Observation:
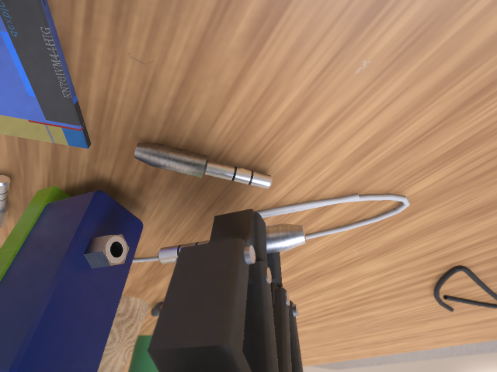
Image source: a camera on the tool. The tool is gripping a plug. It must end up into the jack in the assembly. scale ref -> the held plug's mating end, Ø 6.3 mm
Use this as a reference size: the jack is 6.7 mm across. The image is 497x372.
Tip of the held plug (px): (161, 255)
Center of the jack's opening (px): (116, 249)
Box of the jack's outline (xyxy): [110, 241, 122, 257]
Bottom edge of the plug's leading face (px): (161, 261)
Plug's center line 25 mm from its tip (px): (218, 247)
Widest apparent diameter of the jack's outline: 16 px
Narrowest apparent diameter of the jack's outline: 13 px
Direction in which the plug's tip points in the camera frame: [-0.95, 0.19, 0.24]
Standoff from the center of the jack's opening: 19 mm
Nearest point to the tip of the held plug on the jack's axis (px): (153, 243)
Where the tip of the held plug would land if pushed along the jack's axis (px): (124, 261)

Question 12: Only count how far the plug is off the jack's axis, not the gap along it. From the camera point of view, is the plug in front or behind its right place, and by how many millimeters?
Behind, 4 mm

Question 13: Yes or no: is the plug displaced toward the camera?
No

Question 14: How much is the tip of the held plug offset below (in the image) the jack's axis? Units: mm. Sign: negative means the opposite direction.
5

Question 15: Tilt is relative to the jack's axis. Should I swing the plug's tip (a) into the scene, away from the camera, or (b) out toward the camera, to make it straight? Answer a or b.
a
